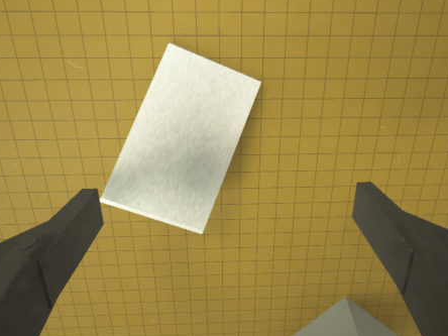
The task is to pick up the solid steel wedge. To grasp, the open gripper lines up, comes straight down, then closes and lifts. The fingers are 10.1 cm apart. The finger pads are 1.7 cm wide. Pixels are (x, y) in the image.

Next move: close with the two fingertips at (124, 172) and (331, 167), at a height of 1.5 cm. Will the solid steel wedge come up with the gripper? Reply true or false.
false
